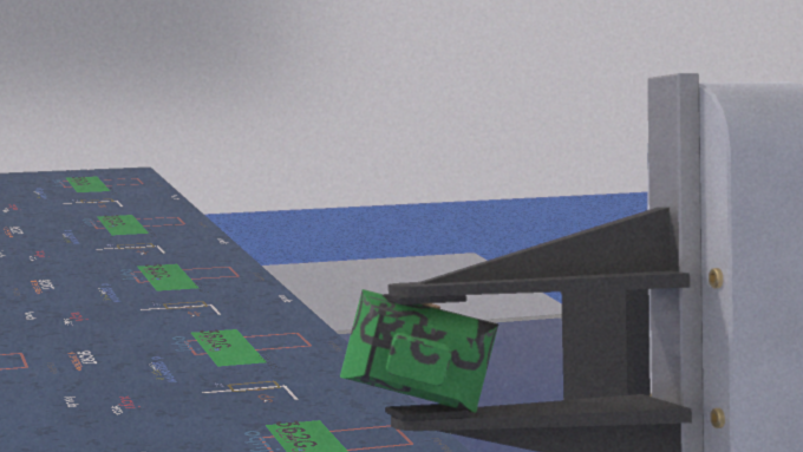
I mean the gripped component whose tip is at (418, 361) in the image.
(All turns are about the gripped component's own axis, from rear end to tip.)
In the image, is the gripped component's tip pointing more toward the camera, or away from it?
Toward

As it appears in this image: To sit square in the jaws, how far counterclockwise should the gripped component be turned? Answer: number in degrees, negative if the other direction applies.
15
